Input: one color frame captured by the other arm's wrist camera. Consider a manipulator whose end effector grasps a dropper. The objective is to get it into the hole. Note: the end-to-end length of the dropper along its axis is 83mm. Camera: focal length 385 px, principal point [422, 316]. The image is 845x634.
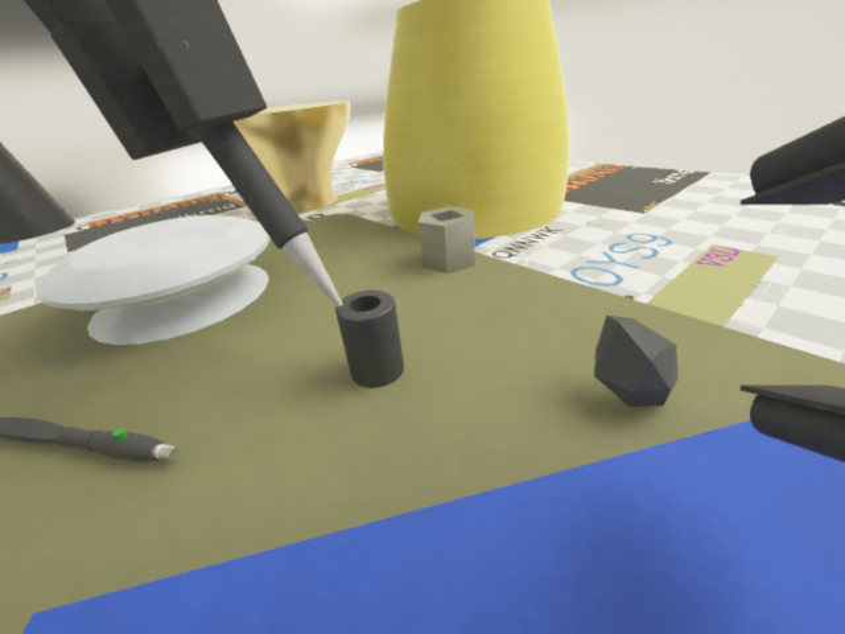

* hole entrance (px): [364, 303]
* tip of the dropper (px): [340, 306]
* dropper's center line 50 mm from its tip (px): [237, 160]
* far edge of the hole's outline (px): [362, 296]
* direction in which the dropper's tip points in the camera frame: [0.55, 0.82, 0.14]
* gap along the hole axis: 0.6 mm
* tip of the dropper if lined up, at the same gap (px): [364, 301]
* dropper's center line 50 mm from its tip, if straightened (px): [297, 120]
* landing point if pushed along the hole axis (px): [341, 307]

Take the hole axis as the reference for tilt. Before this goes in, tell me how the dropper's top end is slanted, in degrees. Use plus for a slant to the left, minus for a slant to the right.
+22.9°

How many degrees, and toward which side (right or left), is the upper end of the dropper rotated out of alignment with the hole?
22.9° to the left

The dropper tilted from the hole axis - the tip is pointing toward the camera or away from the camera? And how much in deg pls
toward, 27.6°

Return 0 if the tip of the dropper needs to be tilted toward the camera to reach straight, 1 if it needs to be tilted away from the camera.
1
